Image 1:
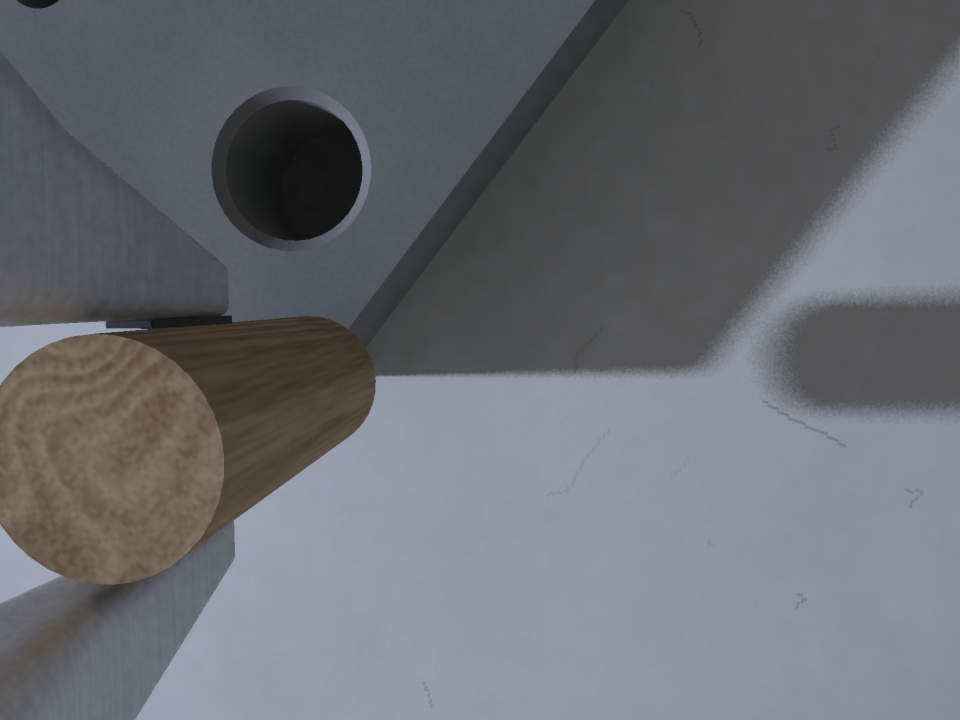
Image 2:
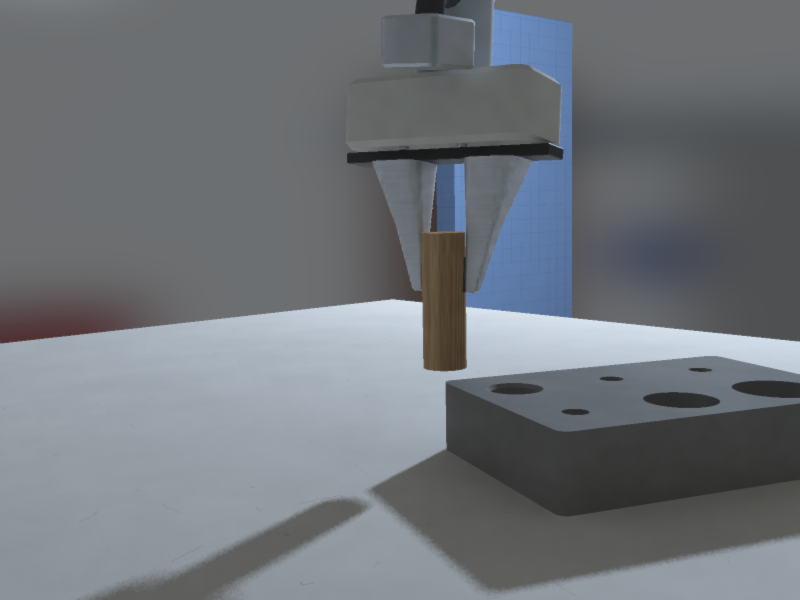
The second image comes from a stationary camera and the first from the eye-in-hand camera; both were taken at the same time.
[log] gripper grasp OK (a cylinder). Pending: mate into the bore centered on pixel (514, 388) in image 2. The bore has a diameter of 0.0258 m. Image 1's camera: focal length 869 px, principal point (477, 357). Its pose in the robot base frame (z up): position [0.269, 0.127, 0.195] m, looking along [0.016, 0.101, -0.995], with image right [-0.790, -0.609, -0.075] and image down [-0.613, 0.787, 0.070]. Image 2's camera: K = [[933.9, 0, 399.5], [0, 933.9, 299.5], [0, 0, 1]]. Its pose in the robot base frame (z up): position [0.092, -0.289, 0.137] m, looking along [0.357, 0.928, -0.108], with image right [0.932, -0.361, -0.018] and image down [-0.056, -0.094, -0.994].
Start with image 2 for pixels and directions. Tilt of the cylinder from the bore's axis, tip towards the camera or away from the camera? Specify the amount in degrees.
0°
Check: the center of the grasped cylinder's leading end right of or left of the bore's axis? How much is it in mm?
Left, 37 mm
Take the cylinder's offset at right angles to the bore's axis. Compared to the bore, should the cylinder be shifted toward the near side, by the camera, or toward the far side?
Toward the near side, 12 mm.
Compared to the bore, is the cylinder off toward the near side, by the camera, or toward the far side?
Toward the far side, 12 mm.
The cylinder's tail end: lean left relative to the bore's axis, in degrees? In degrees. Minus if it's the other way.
0
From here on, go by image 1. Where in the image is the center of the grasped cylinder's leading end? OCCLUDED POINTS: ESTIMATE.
(309, 382)
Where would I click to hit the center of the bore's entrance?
(290, 169)
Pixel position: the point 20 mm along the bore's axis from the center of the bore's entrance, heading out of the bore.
(254, 150)
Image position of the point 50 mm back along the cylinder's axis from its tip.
(196, 424)
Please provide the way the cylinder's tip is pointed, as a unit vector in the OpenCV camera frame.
[0.07, -0.07, 0.99]
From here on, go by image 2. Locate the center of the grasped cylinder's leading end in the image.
(445, 367)
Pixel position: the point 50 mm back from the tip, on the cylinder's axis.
(443, 274)
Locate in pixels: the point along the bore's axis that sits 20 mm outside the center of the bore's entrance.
(514, 350)
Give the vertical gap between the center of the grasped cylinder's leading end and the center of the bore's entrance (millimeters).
9 mm
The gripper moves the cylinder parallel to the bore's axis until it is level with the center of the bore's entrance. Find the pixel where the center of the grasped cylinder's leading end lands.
(445, 384)
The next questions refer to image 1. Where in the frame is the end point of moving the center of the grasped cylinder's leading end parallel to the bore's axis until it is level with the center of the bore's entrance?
(323, 377)
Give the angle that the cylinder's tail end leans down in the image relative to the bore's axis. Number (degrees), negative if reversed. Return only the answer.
0
